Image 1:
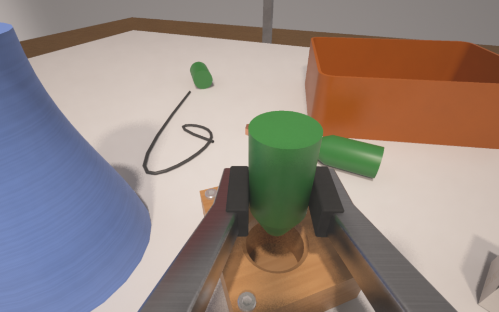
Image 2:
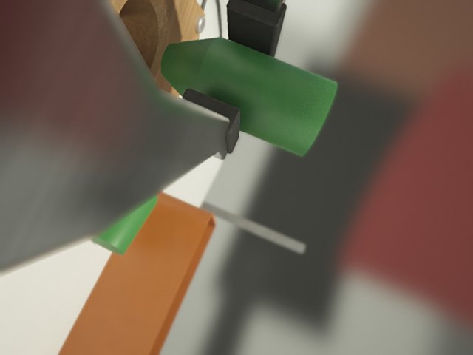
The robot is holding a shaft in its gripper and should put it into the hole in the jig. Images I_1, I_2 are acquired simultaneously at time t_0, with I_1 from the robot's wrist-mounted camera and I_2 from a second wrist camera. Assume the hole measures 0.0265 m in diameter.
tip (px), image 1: (275, 226)
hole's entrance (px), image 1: (274, 240)
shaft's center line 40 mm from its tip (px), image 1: (282, 152)
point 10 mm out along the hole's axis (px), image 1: (276, 226)
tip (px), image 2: (169, 60)
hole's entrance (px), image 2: (142, 47)
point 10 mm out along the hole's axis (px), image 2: (171, 59)
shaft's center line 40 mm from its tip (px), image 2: (288, 108)
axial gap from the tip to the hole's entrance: 8.8 mm
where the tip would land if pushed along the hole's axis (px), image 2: (143, 50)
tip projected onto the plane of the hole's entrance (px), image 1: (274, 238)
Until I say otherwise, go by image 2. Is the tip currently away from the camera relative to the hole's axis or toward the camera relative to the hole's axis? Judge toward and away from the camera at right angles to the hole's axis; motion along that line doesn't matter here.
away
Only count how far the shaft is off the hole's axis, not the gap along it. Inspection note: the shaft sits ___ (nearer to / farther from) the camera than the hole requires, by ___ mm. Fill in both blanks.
Farther from, 1.2 mm
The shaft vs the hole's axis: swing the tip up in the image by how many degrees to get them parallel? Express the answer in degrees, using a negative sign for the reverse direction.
0
